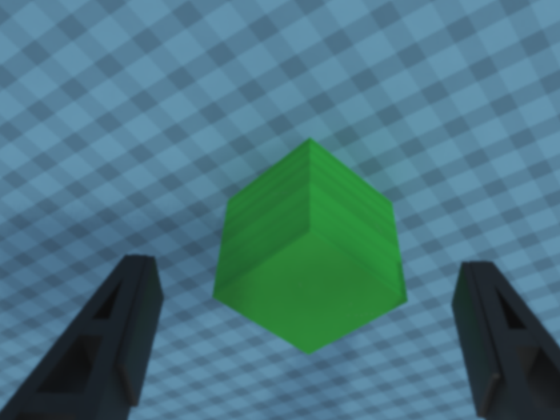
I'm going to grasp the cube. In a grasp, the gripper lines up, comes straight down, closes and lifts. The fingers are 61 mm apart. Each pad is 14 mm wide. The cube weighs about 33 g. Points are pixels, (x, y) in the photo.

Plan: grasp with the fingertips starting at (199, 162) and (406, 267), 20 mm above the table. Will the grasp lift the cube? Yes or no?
Yes
